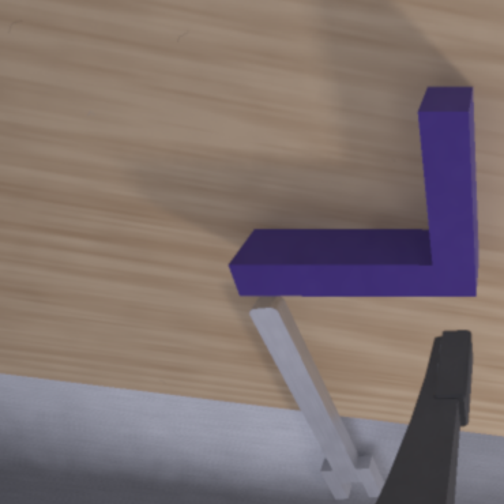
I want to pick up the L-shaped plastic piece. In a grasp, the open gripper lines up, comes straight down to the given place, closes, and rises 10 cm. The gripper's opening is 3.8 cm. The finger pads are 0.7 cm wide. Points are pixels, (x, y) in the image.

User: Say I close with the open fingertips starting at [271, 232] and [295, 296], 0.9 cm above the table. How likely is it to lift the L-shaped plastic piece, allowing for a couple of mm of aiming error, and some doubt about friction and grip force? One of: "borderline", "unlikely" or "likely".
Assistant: likely
